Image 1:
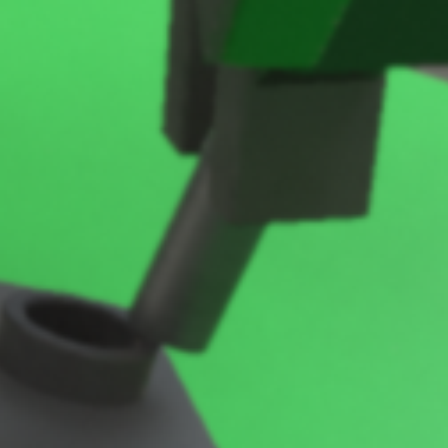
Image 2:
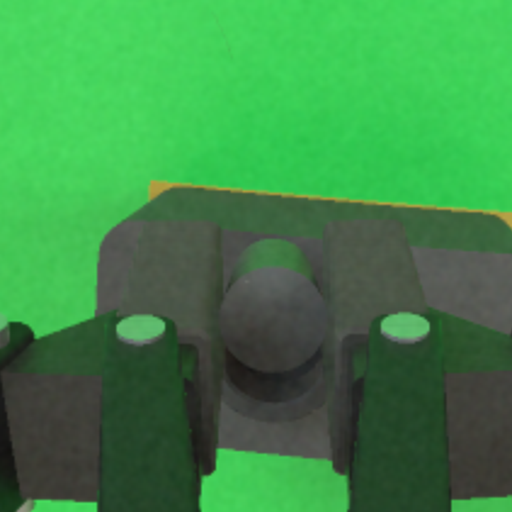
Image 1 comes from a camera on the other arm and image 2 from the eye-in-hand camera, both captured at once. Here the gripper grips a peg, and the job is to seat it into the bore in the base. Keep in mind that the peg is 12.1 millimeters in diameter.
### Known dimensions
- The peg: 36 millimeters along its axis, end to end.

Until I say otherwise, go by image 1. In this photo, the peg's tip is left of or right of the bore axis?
right

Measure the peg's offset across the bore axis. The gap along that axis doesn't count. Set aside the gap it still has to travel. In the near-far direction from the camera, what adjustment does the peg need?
Move it nearer the camera.

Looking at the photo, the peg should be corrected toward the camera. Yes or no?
Yes

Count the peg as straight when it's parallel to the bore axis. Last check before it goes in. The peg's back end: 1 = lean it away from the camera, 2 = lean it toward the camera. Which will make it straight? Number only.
1

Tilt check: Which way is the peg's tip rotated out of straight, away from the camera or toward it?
The tip is rotated 2° away from the camera.

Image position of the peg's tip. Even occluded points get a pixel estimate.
(167, 329)

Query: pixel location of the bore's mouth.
(81, 322)

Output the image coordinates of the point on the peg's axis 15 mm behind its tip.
(212, 235)

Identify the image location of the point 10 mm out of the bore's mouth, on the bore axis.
(101, 254)

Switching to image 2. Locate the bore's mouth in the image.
(272, 356)

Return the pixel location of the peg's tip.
(272, 279)

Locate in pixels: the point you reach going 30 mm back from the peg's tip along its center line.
(273, 311)

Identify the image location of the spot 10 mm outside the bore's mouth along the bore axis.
(266, 377)

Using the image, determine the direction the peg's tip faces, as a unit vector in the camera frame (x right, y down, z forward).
[0.00, 0.07, 1.00]

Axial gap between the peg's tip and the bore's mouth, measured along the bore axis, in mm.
1 mm

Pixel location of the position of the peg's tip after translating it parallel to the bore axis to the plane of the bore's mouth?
(273, 277)

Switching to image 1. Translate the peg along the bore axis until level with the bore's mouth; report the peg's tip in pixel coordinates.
(165, 336)

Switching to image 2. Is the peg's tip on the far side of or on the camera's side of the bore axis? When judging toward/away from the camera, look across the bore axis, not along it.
camera's side

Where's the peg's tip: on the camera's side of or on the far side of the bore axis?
camera's side
